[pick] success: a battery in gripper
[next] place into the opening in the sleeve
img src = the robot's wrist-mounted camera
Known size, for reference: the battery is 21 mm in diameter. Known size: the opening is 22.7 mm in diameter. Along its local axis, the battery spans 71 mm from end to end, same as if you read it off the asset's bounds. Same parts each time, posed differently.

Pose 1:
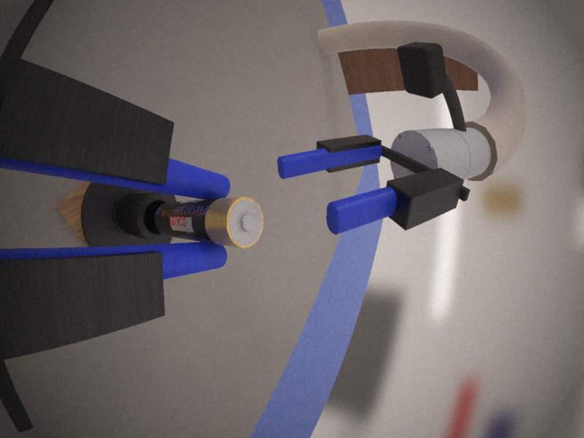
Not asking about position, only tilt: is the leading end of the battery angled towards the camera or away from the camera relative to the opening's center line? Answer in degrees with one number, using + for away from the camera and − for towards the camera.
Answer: 6
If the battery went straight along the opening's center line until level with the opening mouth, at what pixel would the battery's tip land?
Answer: (156, 217)
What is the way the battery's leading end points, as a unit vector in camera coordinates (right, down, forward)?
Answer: [-0.82, -0.01, 0.58]

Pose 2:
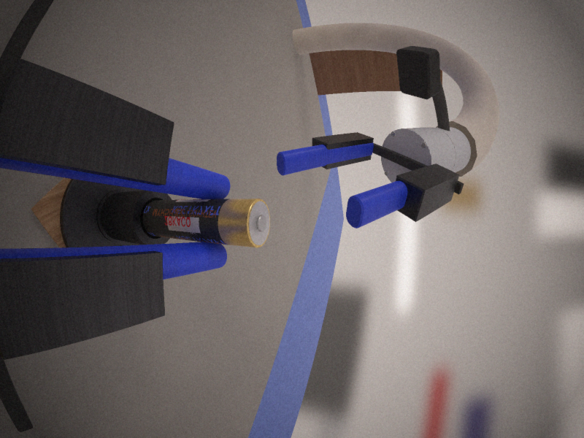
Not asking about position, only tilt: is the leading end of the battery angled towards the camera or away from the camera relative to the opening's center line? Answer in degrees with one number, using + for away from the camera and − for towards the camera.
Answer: 0
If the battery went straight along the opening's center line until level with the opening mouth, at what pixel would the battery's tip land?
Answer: (156, 218)
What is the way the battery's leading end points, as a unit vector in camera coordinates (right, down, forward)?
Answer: [-0.94, -0.03, 0.35]

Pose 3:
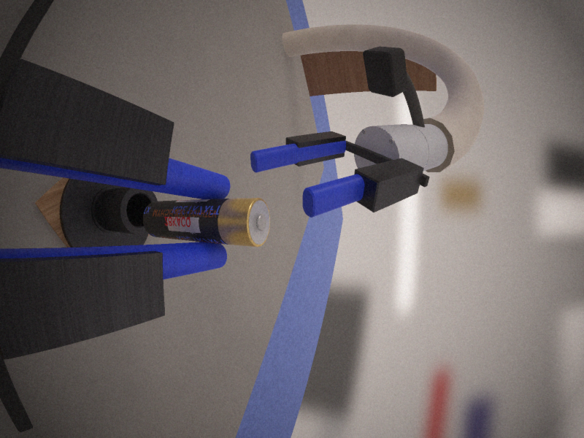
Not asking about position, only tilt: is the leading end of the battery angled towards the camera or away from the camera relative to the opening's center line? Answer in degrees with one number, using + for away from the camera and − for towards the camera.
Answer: 0
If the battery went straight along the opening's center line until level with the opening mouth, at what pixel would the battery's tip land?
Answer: (132, 217)
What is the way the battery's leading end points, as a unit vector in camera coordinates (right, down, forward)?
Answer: [-0.94, -0.02, 0.35]
